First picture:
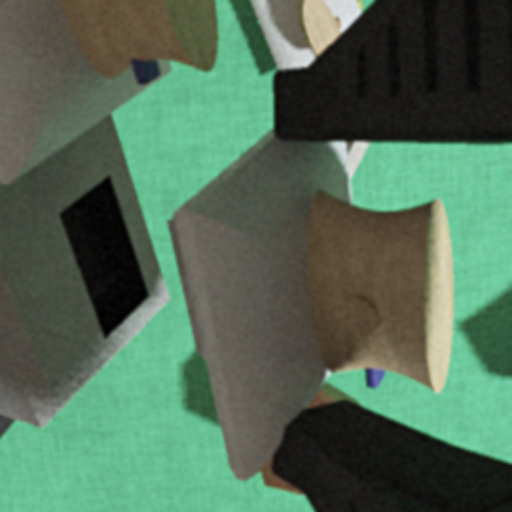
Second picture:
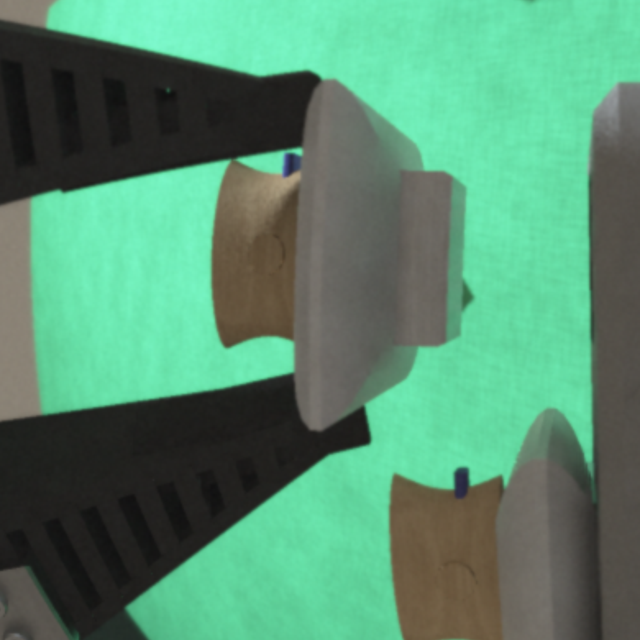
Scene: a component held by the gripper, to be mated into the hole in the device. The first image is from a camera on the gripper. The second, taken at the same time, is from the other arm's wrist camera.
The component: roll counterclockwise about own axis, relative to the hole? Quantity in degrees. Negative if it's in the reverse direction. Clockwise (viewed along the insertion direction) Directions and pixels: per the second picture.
-2
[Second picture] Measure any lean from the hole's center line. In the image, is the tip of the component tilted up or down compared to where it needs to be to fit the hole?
down
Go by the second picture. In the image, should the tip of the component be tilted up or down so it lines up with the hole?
up
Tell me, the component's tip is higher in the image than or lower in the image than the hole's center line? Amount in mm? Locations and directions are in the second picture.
0 mm
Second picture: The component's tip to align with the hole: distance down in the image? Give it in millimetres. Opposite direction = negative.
0
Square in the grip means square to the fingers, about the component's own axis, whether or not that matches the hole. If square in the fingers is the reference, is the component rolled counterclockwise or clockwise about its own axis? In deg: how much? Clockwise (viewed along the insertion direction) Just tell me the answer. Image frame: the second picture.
22° counterclockwise
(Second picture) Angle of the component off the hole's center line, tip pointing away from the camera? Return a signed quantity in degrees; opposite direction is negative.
0
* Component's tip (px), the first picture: [204, 268]
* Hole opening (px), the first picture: [107, 258]
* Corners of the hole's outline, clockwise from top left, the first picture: [58, 213], [109, 174], [149, 296], [105, 340]
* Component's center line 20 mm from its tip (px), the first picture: [337, 287]
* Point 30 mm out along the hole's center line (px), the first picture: [282, 276]
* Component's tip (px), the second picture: [456, 260]
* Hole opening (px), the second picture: [590, 257]
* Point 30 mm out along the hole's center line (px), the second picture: [366, 262]
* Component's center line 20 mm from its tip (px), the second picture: [314, 256]
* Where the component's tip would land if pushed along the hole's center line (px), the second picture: [590, 257]
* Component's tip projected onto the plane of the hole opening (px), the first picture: [107, 257]
